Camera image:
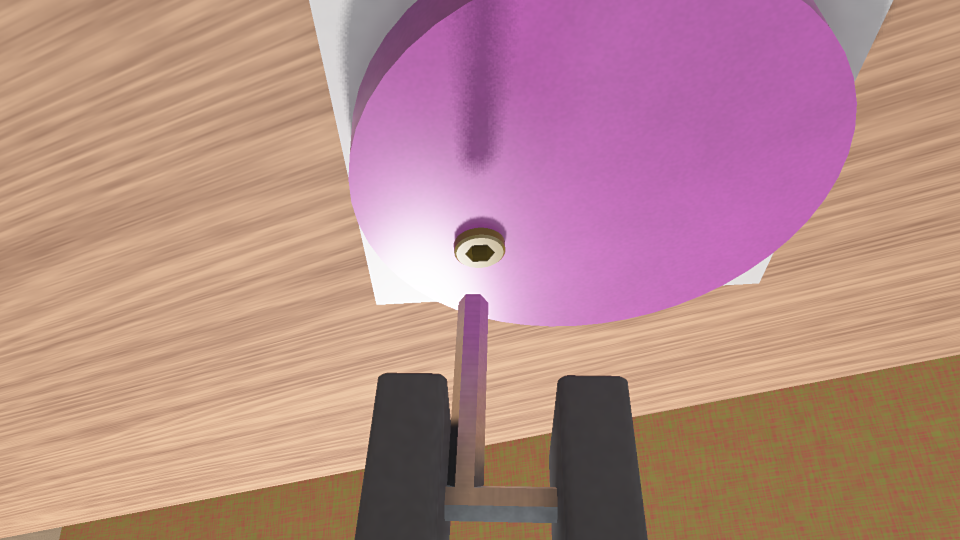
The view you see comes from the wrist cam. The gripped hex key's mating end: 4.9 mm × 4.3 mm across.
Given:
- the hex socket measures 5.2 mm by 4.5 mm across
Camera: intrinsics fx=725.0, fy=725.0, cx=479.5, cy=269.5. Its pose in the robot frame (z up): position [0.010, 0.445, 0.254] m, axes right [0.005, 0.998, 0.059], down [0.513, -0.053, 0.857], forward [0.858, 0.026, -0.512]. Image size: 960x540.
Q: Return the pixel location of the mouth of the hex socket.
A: (480, 253)
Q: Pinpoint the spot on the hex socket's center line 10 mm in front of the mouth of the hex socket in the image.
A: (483, 300)
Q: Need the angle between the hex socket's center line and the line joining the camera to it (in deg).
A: 51
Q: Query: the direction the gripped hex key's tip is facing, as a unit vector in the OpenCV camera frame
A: [0.03, -0.74, 0.67]
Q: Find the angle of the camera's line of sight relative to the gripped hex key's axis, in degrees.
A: 51
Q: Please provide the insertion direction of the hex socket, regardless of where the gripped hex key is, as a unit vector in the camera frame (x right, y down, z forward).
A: [-0.06, -0.78, 0.62]
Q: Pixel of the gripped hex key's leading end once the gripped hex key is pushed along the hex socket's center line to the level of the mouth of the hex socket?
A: (470, 254)
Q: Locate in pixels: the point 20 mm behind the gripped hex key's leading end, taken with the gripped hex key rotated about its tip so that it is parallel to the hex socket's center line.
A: (480, 412)
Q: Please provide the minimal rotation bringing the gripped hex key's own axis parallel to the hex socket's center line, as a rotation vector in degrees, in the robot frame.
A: [-5, 4, -1]
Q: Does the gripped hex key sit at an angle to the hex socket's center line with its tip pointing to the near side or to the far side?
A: far side
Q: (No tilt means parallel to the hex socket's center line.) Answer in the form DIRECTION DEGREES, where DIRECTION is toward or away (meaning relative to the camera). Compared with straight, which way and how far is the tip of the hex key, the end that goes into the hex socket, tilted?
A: away 4
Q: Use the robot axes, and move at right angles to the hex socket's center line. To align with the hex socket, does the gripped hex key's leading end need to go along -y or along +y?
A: +y
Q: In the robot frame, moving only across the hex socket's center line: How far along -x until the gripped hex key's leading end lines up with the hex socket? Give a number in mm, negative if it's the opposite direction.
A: 0
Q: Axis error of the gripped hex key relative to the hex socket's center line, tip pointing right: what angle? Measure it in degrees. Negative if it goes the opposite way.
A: 5
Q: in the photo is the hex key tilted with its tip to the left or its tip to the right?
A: right
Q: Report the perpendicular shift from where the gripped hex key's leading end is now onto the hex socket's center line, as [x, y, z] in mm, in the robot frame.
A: [-0.2, 1.6, 0.0]
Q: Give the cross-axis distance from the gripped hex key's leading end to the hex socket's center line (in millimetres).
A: 2
